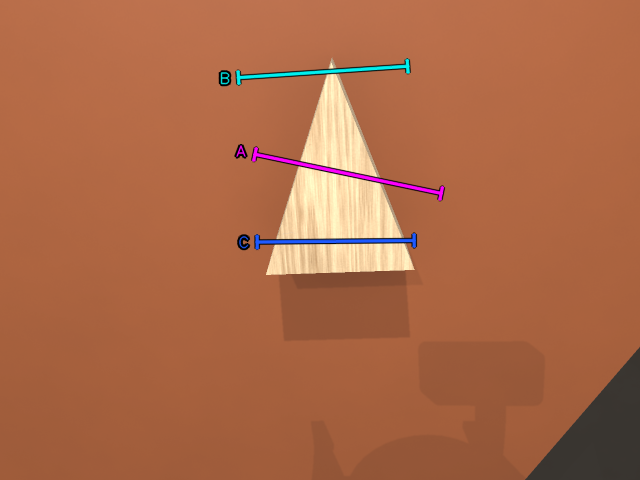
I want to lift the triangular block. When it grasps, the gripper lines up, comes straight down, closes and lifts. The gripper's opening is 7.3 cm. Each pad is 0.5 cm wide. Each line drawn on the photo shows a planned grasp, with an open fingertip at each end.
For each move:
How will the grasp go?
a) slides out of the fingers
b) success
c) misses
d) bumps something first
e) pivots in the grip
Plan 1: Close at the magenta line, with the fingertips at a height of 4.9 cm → c
